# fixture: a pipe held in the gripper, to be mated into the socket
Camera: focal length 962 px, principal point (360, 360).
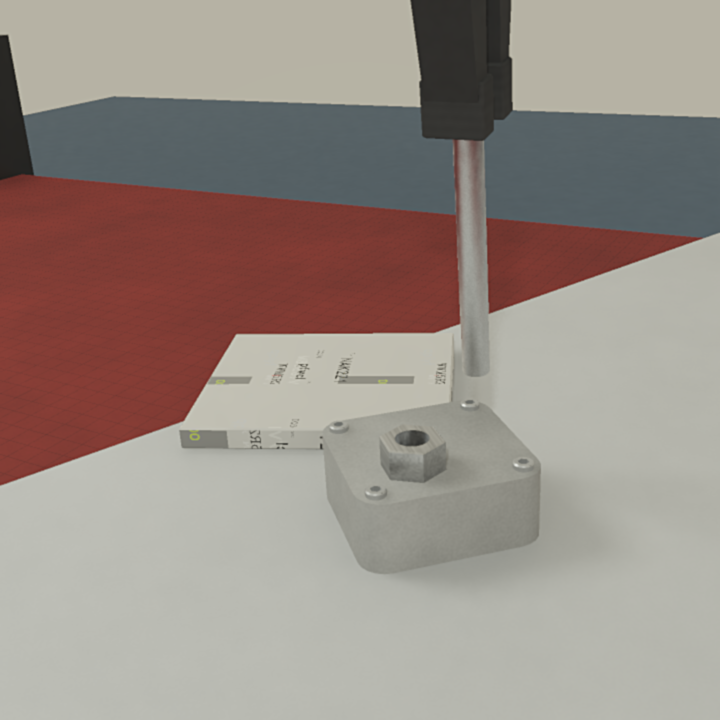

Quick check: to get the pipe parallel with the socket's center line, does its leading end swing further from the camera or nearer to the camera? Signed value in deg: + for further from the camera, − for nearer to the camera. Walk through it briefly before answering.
Leading end at (476, 369)
50 mm back along its center line: (470, 213)
If it were straight, that would be at (475, 205)
The difference has a component of 6.4 px nearer to the camera
At about 0.93 px/mm, that's 6.4 / 0.93 = 6.9 mm
Its top leans asin(6.9 / 50) = 8° that way, so its leading end points further from the camera
So: -8
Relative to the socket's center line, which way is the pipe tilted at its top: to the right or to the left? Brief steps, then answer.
Leading end at (476, 369)
50 mm back along its center line: (470, 213)
If it were straight, that would be at (475, 205)
The difference has a component of 5.8 px to the left
At about 3.66 px/mm, that's 5.8 / 3.66 = 1.6 mm
Its top leans asin(1.6 / 50) = 2° that way, so its leading end points to the right
So: left
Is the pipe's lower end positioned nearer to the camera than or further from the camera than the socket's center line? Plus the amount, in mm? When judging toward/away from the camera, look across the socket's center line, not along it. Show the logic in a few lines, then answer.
Leading end at (476, 369), socket at (412, 438)
Gap along the axis ≈ 4.4 mm
Pushed straight in, it lands at (476, 383)
Its miss has a component of 54.0 px further from the camera
Scale that way ≈ 1.55 px/mm
Offset = 54.0 / 1.55 = 34.8 mm
So: 34.8 mm further
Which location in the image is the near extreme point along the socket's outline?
(411, 446)
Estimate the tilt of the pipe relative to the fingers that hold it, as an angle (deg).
0
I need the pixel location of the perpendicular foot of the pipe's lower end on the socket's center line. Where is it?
(411, 423)
